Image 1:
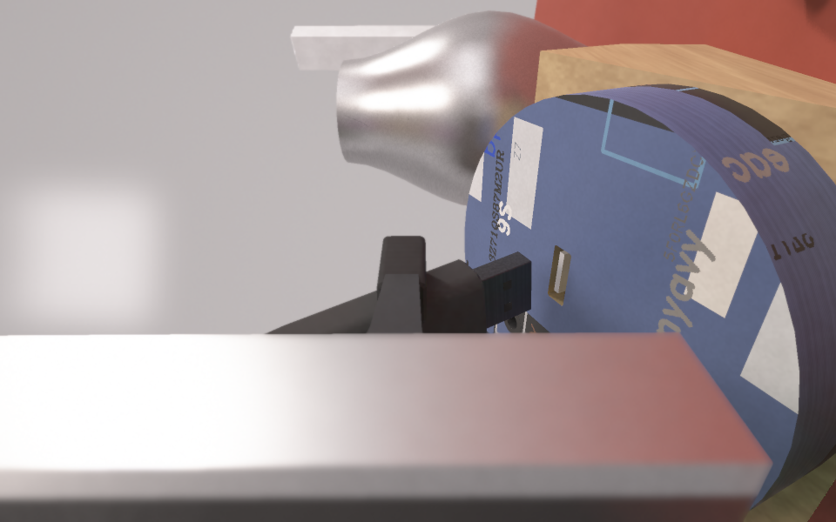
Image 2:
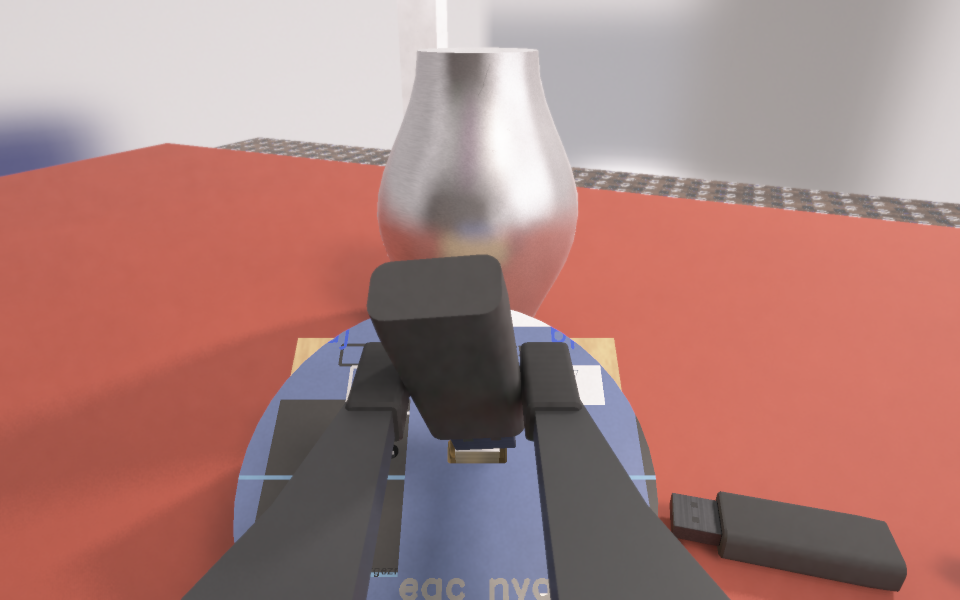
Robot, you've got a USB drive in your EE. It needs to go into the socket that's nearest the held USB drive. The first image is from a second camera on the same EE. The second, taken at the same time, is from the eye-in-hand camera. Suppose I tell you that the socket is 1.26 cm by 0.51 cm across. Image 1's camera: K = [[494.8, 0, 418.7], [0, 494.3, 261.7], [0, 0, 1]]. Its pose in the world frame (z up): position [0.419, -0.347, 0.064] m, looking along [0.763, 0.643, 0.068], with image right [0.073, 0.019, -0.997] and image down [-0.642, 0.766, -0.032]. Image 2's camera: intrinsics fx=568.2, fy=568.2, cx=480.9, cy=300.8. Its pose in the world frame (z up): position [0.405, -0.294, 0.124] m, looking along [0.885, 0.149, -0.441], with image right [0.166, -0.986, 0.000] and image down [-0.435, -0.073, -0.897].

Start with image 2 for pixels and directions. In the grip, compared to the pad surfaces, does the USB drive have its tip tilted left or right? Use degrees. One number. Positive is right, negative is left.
7
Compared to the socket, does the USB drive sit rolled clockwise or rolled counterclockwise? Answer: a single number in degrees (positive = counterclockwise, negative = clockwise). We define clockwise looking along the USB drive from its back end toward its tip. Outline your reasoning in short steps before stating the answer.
Across its tip, its midline runs from (455, 439) to (515, 437)
Matched to the socket, that would run from (455, 439) to (515, 437)
So it's rolled about 0°
So: 0
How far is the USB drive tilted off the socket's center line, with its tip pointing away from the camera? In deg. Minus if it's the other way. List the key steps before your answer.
If it were straight, the USB drive would be seen about 20° from end-on
It's seen about 21° from end-on
Its back end leans 21 - 20 = 1° farther from the camera, so its tip points closer to the camera
So: -1
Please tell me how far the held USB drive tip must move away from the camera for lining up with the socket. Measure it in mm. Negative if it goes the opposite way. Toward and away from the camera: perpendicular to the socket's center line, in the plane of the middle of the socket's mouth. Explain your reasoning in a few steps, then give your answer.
Image 2: tip at (485, 438), socket at (477, 451)
Image 1: tip at (525, 280), socket at (558, 275)
Let g be the gap along the axis, d the offset away from image 2's camera, and s the offset to the right in image 2
s ≈ 1.7 mm
In image 2 it looks 2.5 mm out along the axis: 0.32 g + 0.95 d - 0.02 s = 2.5
In image 1 it looks 6.4 mm out along the axis: 0.8 g + 0.46 d - 0.38 s = 6.4
Solving: g = 9.0 mm, d = -0.4 mm
So: 0.4
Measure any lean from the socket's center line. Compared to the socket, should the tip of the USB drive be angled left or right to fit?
Left.
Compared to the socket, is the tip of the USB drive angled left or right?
Right.
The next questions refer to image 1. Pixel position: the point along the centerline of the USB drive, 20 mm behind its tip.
(436, 317)
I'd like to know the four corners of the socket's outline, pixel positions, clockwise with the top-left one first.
(554, 244), (571, 255), (562, 306), (547, 294)
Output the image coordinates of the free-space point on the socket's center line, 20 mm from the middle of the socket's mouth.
(477, 300)
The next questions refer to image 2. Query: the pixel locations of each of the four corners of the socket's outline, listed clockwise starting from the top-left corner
(447, 439), (506, 439), (507, 463), (447, 463)
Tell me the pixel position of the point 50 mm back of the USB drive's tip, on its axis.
(437, 297)
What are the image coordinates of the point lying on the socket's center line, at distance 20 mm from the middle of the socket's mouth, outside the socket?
(476, 415)
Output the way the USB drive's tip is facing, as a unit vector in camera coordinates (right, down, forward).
[0.13, 0.55, 0.82]
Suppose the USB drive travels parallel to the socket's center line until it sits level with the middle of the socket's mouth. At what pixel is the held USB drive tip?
(485, 453)
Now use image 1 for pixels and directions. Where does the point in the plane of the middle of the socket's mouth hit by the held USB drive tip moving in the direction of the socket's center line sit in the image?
(561, 269)
